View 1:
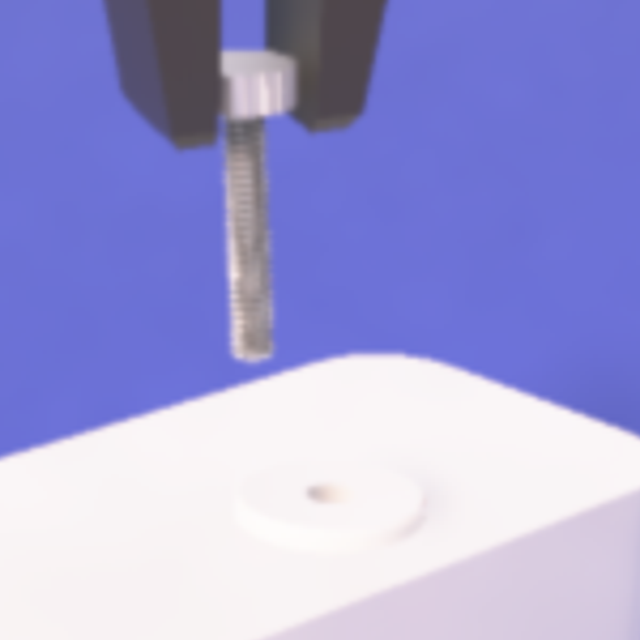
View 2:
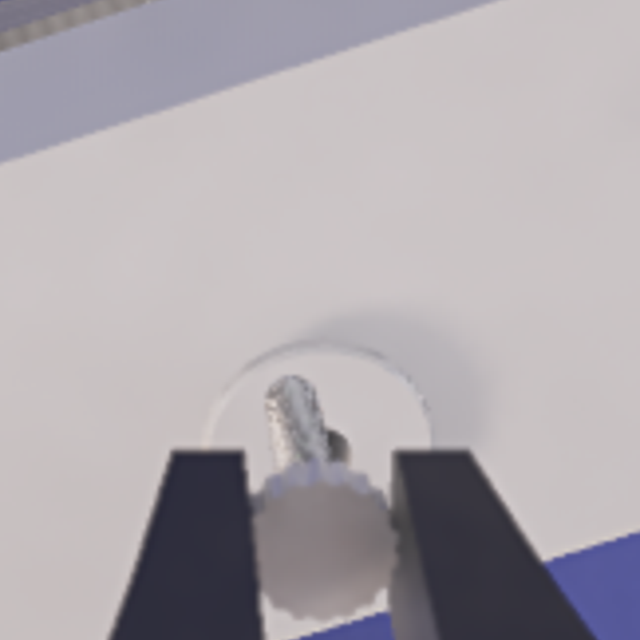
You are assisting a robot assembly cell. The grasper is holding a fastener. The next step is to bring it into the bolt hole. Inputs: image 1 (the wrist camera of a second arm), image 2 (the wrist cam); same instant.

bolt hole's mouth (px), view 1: (330, 493)
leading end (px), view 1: (253, 353)
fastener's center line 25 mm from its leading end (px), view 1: (242, 79)
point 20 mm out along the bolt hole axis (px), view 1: (335, 285)
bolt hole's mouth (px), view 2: (320, 457)
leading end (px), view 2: (290, 399)
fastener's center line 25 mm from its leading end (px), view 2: (319, 542)
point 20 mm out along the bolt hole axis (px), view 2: (354, 573)
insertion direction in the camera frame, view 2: [-0.04, -0.32, 0.95]
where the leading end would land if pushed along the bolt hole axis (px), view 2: (274, 344)
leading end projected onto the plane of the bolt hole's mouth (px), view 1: (252, 463)
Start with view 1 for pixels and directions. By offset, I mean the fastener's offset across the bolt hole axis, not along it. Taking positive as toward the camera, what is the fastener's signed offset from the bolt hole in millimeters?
-6.8 mm
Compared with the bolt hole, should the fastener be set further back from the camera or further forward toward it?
Further forward
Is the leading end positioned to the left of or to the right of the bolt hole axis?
left
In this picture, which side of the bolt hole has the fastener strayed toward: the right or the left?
It has strayed toward the left.
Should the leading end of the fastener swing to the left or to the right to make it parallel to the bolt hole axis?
left
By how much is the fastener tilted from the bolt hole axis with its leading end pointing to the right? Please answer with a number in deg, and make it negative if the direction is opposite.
+3
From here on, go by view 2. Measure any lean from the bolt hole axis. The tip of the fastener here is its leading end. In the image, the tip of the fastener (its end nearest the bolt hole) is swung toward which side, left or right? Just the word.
right
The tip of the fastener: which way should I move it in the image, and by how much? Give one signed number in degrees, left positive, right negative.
2°
